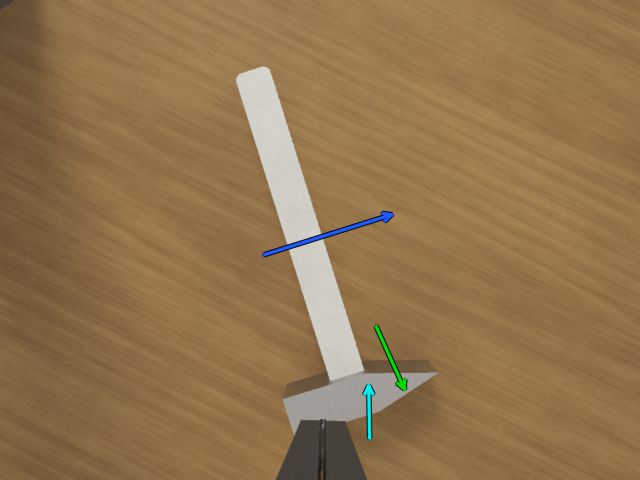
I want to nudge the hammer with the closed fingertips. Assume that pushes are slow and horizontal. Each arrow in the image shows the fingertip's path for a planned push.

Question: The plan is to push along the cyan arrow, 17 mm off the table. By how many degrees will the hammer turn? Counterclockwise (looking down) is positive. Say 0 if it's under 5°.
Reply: 8
